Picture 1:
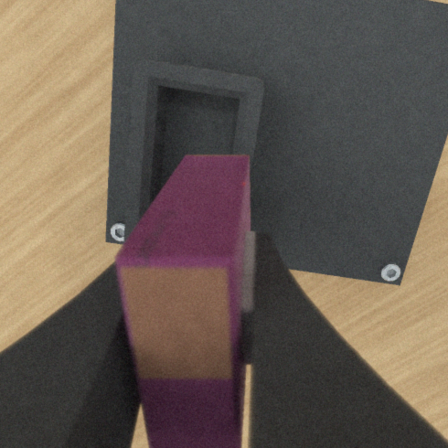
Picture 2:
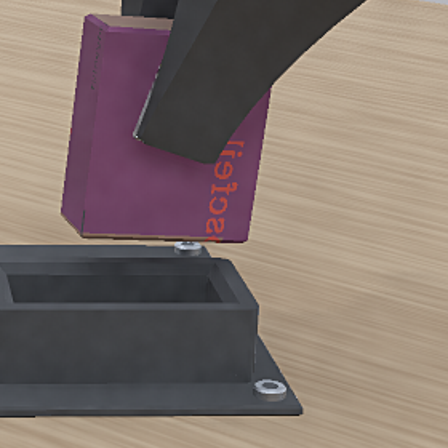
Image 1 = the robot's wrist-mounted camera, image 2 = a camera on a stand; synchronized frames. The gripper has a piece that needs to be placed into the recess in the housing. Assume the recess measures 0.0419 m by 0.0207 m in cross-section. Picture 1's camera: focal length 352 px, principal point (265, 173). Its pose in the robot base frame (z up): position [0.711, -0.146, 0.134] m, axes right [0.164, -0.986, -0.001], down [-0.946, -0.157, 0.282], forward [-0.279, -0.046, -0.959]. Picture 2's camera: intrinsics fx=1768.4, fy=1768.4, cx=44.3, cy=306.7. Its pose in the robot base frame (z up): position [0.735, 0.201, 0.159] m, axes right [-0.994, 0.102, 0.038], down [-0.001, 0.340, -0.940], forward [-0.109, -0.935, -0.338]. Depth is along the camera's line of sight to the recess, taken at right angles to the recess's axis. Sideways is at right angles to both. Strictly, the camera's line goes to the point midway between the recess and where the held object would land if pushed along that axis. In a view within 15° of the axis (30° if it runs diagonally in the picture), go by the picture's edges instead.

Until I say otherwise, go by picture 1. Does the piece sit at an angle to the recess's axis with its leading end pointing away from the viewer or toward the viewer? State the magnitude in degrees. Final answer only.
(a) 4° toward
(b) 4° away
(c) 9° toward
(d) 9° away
a
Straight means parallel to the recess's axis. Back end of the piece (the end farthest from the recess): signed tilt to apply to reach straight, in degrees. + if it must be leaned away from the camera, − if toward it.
-4°
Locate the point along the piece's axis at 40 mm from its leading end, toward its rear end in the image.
(188, 354)
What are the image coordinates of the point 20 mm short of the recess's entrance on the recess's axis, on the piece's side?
(169, 199)
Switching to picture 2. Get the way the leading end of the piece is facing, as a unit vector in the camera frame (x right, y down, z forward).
[-0.11, 0.94, 0.32]
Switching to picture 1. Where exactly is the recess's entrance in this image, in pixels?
(189, 173)
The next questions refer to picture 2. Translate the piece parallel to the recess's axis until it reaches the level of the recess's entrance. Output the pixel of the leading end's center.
(150, 265)
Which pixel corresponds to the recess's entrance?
(114, 282)
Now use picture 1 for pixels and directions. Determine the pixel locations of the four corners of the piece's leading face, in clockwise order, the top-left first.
(190, 157), (245, 157), (248, 277), (200, 277)
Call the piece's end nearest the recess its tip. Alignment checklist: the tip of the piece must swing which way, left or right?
right
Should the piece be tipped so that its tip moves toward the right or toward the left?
Its tip should move toward the right.
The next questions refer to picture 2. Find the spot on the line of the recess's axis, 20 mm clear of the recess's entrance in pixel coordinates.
(120, 186)
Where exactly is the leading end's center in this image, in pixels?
(153, 231)
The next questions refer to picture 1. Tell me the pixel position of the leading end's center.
(221, 221)
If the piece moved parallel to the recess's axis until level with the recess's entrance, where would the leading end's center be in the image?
(224, 210)
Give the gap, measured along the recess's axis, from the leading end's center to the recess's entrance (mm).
7.3 mm
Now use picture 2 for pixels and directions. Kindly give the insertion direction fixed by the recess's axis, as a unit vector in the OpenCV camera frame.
[-0.04, 0.94, 0.34]
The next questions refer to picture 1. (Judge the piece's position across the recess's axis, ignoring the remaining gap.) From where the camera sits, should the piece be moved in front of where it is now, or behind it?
in front
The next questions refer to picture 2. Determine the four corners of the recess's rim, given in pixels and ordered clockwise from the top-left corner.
(6, 265), (207, 266), (227, 299), (15, 299)
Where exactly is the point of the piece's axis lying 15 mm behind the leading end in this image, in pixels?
(162, 160)
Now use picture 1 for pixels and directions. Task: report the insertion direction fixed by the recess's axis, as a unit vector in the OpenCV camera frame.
[0.00, -0.28, 0.96]
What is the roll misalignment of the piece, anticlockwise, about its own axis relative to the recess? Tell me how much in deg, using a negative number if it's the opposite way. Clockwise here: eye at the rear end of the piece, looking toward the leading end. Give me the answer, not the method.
9
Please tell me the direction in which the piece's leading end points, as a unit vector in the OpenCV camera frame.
[0.00, -0.36, 0.93]
